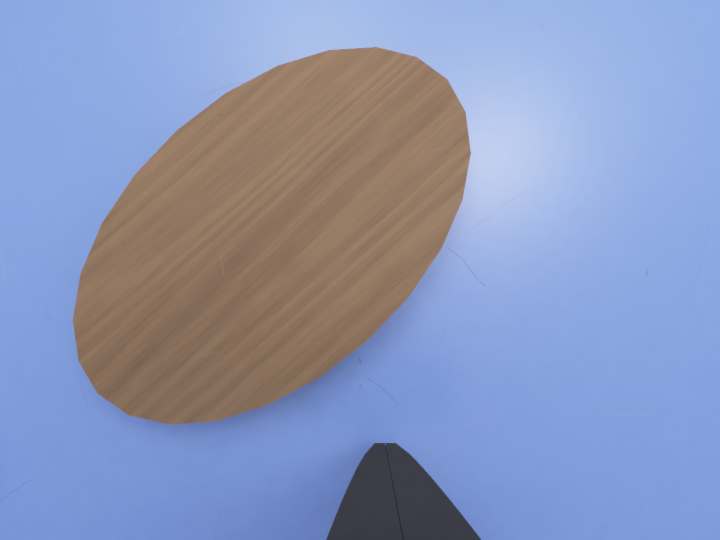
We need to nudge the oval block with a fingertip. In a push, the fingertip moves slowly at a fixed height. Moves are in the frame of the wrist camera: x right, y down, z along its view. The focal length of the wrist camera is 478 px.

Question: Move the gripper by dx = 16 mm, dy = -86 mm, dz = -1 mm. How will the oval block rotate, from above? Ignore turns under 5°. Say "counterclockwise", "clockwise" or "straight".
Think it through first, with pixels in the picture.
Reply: The push goes from (385, 465) to (435, 201).
In the picture, it goes mostly up.
The center of mass is at (276, 237).
The push's line passes right of the center of mass.
Pushing up, right of the center of mass, turns it counterclockwise.
Answer: counterclockwise

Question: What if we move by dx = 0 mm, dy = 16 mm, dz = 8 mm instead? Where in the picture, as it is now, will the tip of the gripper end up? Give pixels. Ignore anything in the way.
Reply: (383, 503)

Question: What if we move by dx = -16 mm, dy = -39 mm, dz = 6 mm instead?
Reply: (336, 342)

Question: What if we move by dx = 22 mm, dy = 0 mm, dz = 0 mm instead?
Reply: (452, 465)

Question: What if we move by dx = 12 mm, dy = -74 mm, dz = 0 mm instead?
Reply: (422, 239)
